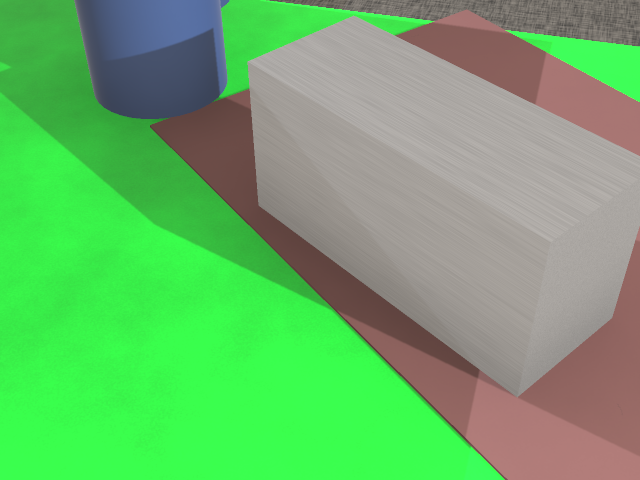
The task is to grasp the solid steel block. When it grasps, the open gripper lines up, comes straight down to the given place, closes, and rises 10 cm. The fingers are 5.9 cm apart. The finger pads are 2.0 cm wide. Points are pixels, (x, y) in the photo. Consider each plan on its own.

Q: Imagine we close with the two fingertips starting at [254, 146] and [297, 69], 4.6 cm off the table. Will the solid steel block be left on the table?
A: Yes.

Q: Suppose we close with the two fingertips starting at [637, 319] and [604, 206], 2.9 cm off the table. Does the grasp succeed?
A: No.
